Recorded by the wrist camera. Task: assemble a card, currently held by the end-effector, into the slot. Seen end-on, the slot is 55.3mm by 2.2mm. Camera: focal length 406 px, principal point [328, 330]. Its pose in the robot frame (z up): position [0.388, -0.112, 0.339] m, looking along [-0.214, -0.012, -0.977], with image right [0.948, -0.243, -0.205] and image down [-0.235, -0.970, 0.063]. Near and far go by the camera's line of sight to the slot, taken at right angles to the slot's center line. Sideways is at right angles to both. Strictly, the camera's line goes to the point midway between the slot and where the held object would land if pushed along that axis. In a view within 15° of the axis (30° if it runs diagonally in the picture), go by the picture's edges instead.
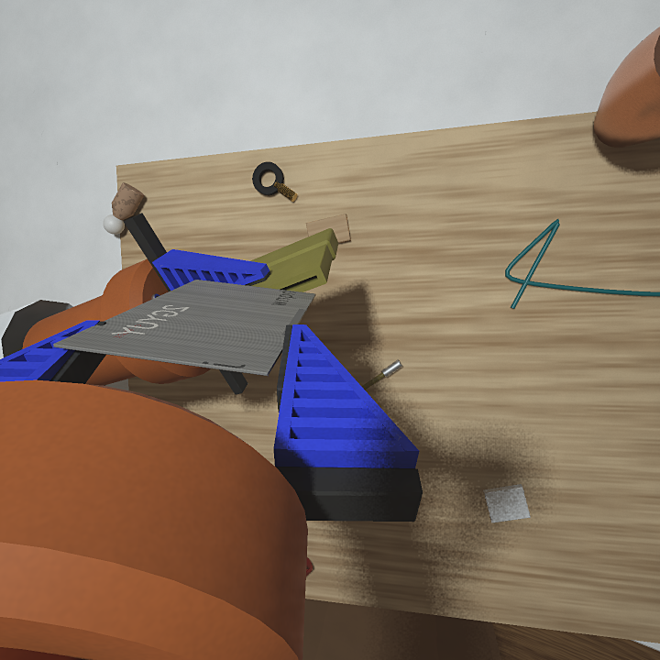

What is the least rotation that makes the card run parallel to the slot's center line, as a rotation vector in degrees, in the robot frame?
[10, -2, -1]
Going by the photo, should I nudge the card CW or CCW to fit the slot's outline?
Nudge it 28° CCW.
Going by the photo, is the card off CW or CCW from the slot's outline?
It's off 28° CW.
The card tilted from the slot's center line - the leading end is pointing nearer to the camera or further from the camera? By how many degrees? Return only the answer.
8 degrees further
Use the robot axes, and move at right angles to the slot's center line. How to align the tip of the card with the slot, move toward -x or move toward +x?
-x
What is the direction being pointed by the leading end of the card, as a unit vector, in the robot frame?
[-0.03, 0.26, -0.97]
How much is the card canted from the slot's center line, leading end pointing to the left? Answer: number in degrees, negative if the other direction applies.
-7
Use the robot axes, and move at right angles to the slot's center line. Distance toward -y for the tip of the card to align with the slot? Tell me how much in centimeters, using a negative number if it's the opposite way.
0.7
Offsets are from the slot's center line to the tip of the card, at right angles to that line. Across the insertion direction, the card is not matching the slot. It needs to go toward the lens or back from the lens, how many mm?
Back from the lens, 6 mm.
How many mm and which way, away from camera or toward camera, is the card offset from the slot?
6 mm toward the camera.
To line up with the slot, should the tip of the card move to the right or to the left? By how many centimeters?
0.5 cm right
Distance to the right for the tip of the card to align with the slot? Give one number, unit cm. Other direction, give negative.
0.5
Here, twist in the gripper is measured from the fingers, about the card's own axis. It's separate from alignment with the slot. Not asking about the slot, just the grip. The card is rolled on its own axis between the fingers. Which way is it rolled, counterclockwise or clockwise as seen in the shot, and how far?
Clockwise, 4°
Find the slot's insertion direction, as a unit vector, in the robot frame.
[0.00, 0.43, -0.90]
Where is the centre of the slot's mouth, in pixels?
[263, 298]
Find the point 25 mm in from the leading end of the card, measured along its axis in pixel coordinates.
[237, 300]
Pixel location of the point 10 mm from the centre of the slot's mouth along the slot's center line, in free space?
[258, 307]
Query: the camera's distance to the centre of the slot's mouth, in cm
19.2 cm
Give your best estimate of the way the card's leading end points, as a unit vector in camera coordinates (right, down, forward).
[0.10, -0.30, 0.95]
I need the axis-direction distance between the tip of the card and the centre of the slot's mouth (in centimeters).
0.6
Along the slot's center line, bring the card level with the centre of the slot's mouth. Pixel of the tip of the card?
[258, 282]
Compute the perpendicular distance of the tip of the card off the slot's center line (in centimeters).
0.8
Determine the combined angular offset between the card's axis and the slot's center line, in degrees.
11
